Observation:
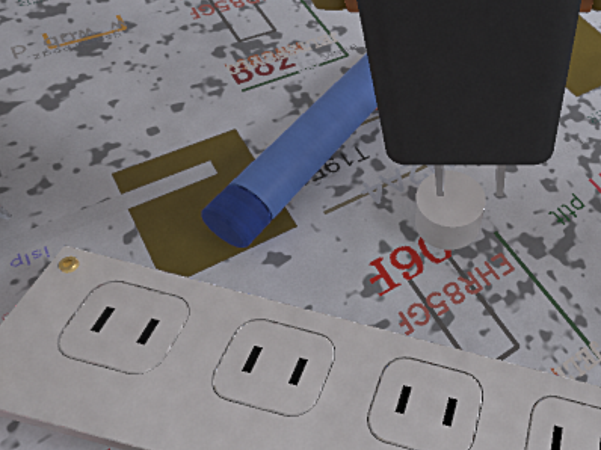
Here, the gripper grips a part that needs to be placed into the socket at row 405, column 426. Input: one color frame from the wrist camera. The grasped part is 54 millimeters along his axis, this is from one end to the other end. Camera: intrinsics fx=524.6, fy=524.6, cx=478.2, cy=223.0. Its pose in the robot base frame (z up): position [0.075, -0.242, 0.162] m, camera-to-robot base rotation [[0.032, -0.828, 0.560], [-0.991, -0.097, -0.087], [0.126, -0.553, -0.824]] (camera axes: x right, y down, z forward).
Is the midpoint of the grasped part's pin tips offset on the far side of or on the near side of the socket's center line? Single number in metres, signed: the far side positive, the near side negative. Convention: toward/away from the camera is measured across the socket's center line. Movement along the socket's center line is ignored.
+0.034

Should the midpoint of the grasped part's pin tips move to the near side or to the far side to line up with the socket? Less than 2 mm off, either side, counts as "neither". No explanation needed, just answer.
near side

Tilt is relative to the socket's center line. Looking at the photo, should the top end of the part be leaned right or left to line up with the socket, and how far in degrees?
Right, 6.8°

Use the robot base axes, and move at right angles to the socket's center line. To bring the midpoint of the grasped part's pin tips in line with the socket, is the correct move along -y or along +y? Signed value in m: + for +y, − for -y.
+0.004

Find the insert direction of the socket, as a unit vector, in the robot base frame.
[0.00, 0.00, -1.00]

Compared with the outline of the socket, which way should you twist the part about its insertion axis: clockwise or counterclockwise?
Twist it clockwise.

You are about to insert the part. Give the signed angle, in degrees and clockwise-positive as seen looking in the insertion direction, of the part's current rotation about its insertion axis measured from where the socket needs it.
-13.3°

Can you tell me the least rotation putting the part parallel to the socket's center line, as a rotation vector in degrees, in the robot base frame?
[7, -1, 0]
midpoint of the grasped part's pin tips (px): [470, 186]
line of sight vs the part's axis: 39.3°
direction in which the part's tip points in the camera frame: [-0.01, 0.58, 0.82]
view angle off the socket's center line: 14.8°

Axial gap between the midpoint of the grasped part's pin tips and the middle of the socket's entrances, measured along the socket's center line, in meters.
Unclear from nearly end-on: about 0.047 to 0.063 m. A look from the side would help.
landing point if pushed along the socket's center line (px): [450, 293]
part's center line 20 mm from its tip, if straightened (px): [482, 120]
